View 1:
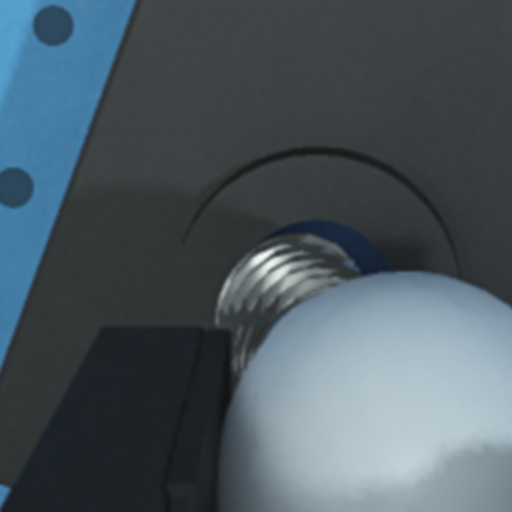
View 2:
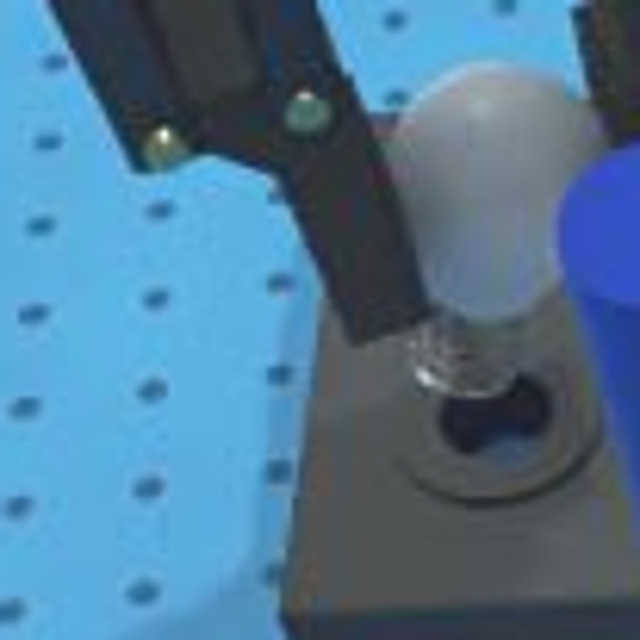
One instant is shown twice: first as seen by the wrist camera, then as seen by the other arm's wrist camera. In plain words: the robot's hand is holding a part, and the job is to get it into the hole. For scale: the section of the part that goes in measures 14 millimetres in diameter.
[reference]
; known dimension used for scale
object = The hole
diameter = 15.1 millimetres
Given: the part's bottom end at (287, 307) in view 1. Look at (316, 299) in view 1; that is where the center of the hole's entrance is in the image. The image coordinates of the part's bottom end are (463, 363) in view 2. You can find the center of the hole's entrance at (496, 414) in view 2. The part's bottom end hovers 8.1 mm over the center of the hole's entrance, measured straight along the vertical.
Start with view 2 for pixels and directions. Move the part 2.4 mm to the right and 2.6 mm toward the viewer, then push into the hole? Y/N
No. Swing the part's tail end 20.0 deg to the left and 2.3 deg toward the viewer, pivoting on its leading end. Then make that move, and slide it straight in.
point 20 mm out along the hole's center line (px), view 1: (303, 404)
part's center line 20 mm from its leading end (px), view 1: (358, 409)
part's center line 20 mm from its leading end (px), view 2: (488, 245)
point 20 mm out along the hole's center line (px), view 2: (468, 311)
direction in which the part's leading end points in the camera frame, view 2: [-0.28, 0.67, 0.68]
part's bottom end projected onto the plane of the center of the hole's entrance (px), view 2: (474, 404)
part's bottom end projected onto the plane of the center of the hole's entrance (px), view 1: (293, 270)
